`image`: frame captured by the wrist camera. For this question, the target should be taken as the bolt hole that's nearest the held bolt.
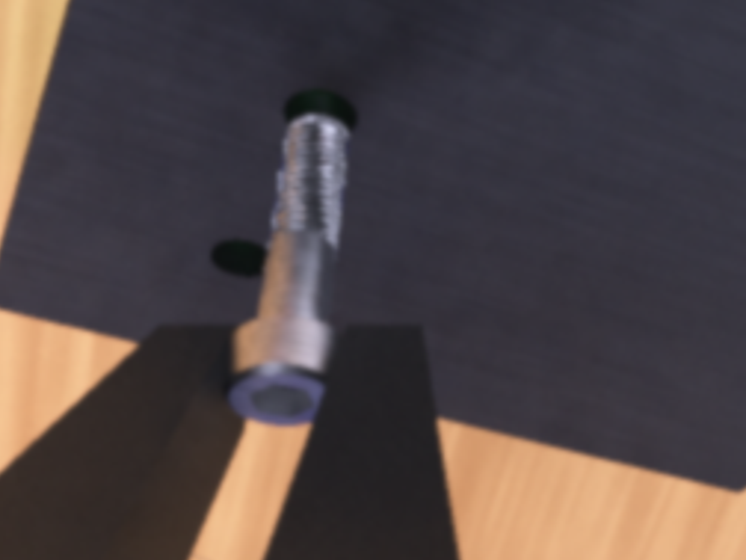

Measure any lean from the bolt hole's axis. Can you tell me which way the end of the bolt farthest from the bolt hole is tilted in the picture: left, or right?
Right

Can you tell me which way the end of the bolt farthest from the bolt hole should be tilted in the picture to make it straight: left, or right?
Left

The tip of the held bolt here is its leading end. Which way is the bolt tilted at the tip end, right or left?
Left
